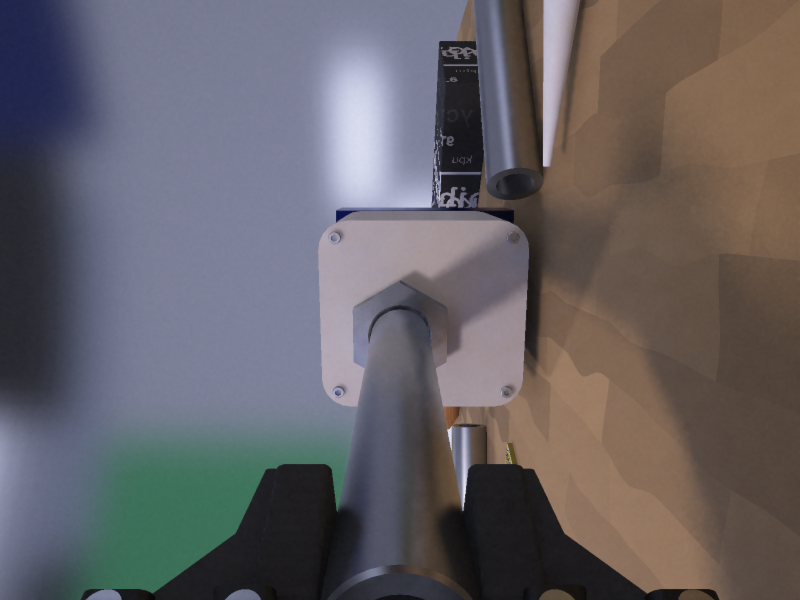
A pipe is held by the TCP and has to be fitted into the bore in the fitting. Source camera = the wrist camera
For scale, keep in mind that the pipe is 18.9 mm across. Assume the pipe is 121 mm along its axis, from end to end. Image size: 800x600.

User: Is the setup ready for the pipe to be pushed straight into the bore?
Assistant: Yes. It's lined up and straight, so push it straight in.

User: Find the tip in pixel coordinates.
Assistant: (400, 338)

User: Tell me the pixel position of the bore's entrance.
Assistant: (400, 336)

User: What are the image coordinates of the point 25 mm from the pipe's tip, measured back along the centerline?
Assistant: (400, 362)

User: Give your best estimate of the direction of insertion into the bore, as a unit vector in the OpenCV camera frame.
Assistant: [0.00, -0.21, 0.98]

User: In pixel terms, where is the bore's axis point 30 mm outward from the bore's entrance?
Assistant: (400, 366)

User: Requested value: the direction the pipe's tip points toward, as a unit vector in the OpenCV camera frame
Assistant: [0.00, -0.21, 0.98]

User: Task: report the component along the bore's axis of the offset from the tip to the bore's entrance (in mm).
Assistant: 3

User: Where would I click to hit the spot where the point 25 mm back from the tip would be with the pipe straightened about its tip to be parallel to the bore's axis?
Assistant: (400, 362)

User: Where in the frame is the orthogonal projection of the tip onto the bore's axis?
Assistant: (400, 338)

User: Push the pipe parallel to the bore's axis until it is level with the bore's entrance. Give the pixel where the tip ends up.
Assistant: (400, 335)
